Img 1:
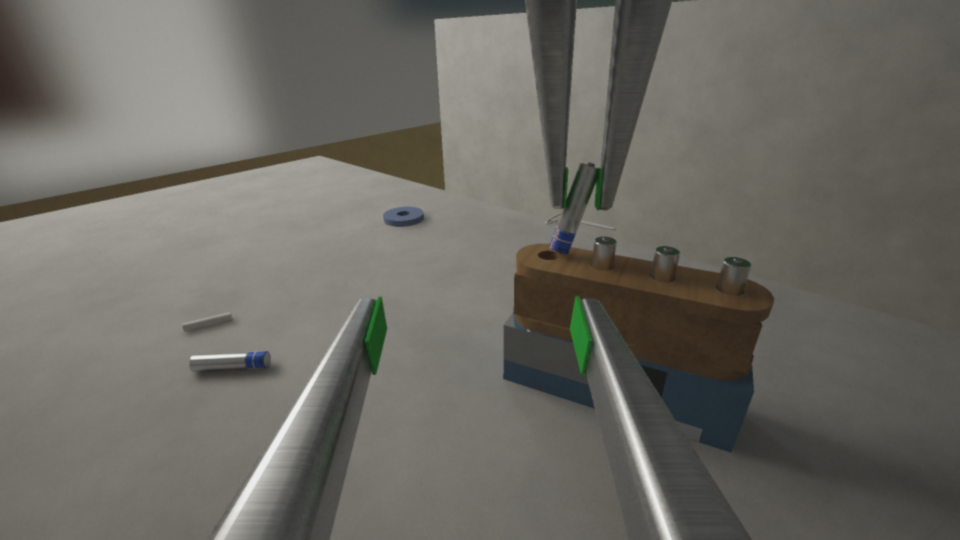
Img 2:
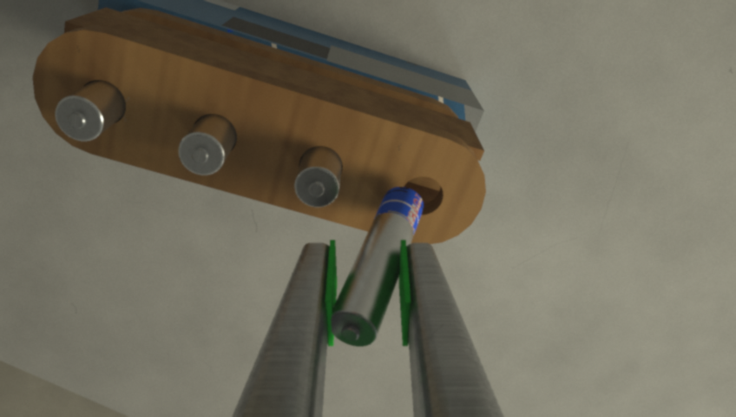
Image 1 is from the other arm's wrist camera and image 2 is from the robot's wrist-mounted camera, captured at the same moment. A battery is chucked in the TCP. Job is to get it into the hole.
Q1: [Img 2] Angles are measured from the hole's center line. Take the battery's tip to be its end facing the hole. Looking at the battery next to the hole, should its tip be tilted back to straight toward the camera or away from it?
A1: Its tip should be tilted back away from the camera.
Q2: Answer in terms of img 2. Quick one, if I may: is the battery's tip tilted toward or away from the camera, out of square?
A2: Toward
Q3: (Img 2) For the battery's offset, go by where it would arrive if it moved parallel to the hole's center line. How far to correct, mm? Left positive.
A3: -4.9 mm
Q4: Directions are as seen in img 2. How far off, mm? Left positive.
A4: 4.9 mm
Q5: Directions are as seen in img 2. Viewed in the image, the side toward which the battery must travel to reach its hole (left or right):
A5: Right
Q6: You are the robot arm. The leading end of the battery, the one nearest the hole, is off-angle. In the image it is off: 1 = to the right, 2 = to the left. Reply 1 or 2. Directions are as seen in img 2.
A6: 1
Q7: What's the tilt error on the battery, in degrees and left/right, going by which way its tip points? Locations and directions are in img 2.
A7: 18° right
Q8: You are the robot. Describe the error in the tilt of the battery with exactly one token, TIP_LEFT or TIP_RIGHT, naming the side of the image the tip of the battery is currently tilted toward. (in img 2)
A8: TIP_RIGHT
